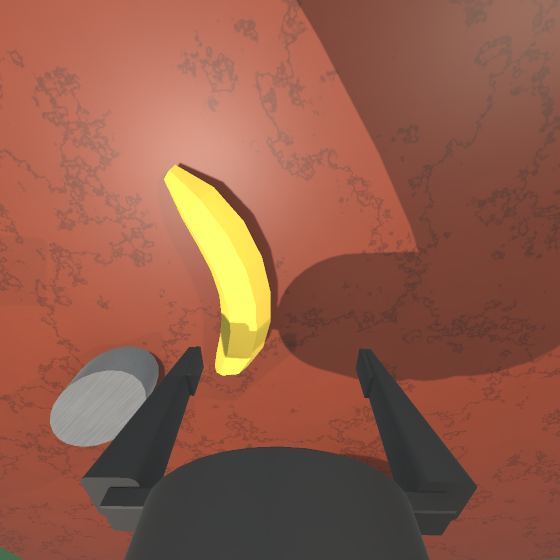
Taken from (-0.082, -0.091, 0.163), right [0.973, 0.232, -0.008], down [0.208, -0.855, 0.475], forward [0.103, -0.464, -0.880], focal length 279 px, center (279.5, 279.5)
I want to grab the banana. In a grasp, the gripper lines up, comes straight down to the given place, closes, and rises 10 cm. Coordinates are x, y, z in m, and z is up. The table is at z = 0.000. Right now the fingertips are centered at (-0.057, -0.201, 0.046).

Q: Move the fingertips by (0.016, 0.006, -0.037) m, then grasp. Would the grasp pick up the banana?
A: No.
